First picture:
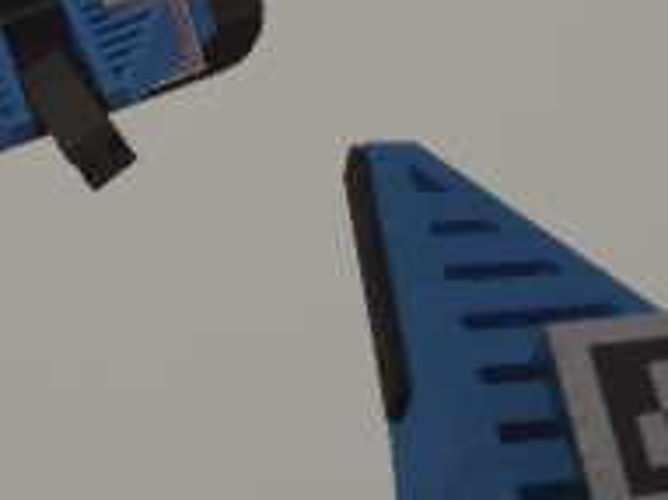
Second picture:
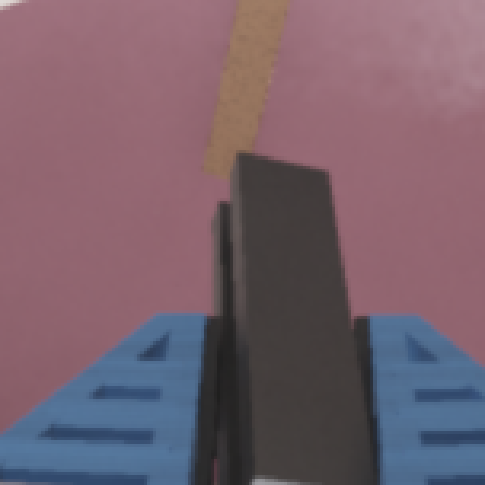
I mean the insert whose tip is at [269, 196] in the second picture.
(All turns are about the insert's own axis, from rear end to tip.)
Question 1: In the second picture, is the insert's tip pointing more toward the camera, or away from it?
away

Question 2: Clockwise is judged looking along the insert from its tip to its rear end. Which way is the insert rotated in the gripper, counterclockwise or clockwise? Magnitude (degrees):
counterclockwise, 18°

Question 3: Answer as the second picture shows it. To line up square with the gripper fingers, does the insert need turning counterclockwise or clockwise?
counterclockwise

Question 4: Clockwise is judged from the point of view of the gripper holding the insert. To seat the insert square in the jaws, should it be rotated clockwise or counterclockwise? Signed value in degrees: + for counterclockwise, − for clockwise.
18
